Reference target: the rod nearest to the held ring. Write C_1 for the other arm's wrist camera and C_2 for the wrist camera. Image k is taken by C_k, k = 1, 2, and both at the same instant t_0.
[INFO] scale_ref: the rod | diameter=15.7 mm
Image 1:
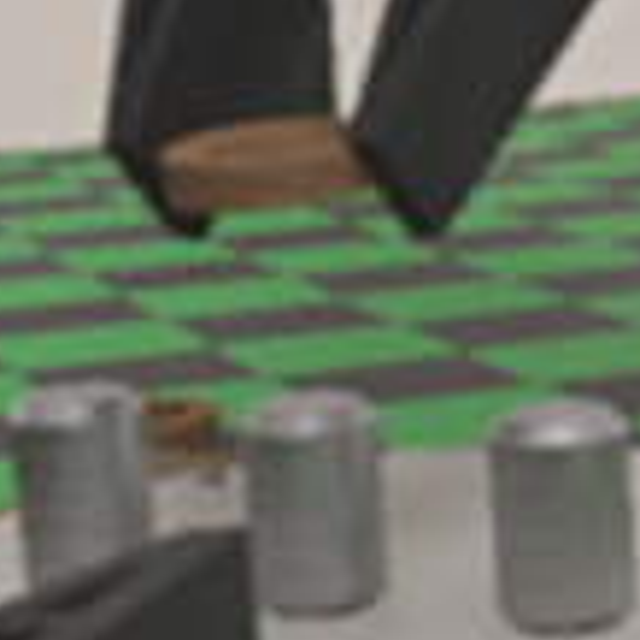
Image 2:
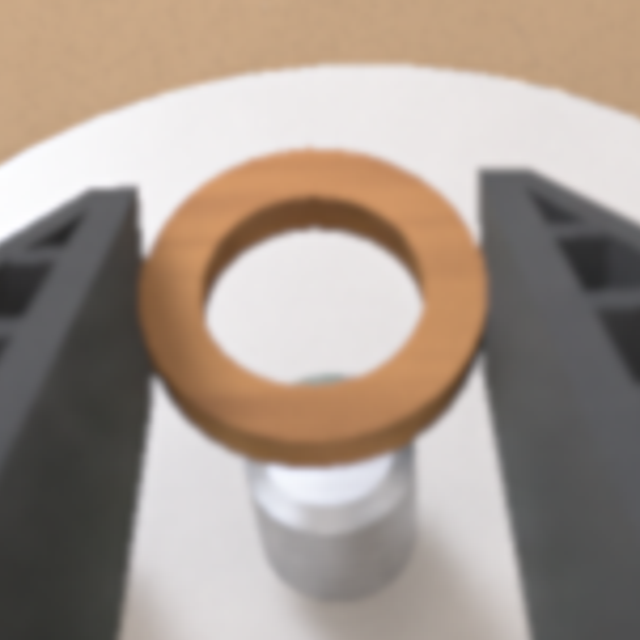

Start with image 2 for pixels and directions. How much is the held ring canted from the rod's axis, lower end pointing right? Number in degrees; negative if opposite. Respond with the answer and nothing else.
-1.5

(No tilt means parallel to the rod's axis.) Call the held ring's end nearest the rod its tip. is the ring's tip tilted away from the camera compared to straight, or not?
no

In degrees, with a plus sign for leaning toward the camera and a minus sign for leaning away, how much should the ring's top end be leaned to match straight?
+5.2°
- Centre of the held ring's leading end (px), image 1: (288, 185)
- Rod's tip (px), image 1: (307, 402)
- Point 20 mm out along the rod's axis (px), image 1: (293, 227)
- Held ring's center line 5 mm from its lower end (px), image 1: (282, 141)
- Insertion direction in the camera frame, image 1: [0.04, 0.98, 0.20]
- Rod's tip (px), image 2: (328, 443)
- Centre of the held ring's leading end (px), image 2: (314, 322)
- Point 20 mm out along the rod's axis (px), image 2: (316, 348)
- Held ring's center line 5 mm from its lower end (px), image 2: (312, 288)
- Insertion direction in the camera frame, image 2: [0.06, 0.54, 0.84]
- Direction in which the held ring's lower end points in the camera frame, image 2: [0.04, 0.61, 0.79]
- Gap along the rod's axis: 25 mm
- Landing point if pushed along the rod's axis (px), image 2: (329, 442)
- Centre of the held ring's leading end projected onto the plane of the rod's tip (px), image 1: (306, 402)

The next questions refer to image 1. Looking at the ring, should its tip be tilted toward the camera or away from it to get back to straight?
toward

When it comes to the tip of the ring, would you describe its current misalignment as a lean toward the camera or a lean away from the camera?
Away
